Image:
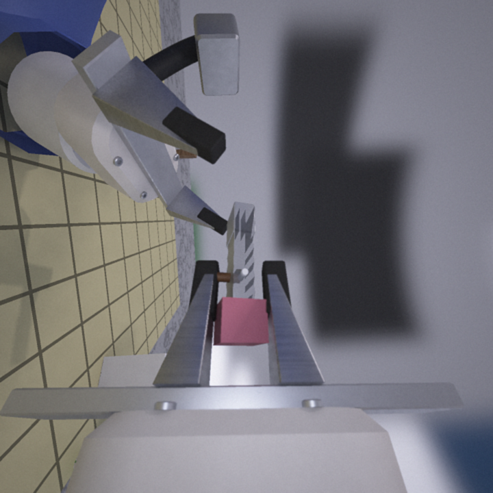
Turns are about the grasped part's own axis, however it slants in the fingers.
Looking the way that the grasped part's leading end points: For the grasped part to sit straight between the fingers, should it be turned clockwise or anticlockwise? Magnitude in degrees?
14° anticlockwise
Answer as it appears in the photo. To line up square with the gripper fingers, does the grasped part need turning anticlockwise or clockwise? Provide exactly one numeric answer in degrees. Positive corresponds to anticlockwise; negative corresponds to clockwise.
+14
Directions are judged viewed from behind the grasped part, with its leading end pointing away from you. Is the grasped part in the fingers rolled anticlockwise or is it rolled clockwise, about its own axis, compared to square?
Clockwise
